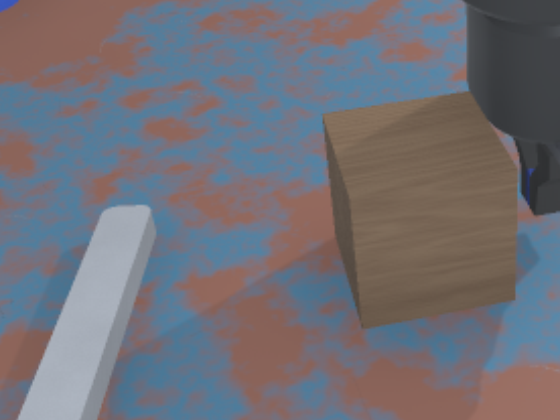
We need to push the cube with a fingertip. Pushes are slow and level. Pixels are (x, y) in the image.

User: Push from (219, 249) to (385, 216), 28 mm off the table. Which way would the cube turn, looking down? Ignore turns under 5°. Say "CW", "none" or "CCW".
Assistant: none
